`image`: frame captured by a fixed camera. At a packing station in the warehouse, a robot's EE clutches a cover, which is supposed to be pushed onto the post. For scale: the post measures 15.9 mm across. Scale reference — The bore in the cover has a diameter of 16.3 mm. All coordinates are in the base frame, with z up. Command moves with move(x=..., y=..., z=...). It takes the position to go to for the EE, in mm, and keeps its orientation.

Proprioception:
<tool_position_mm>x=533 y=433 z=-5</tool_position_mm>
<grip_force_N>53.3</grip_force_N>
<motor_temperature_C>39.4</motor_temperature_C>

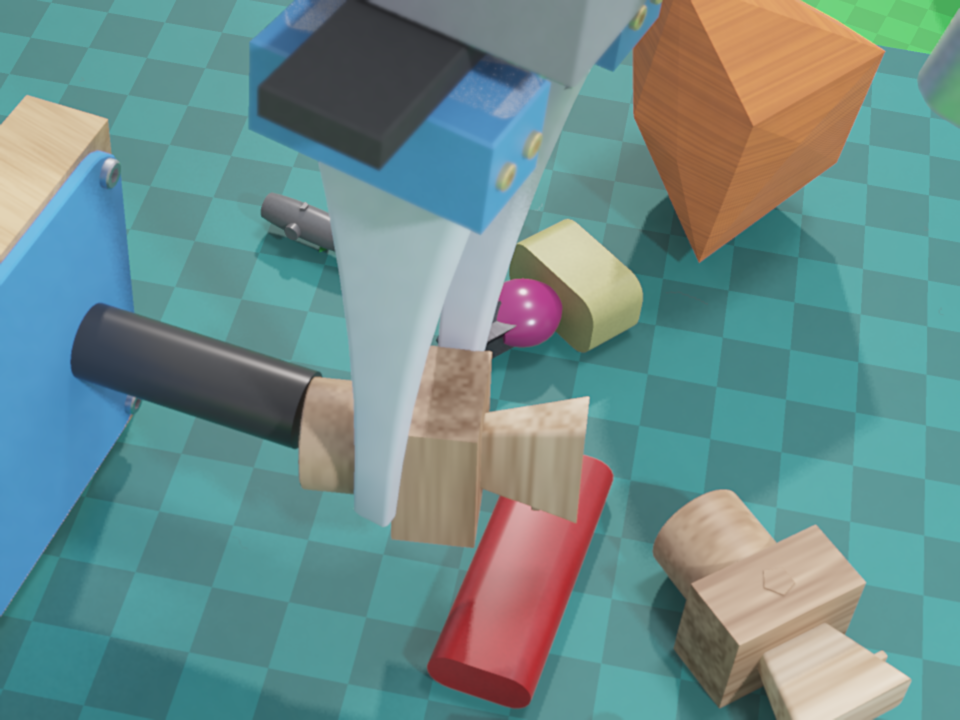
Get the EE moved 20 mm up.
move(x=533, y=433, z=15)
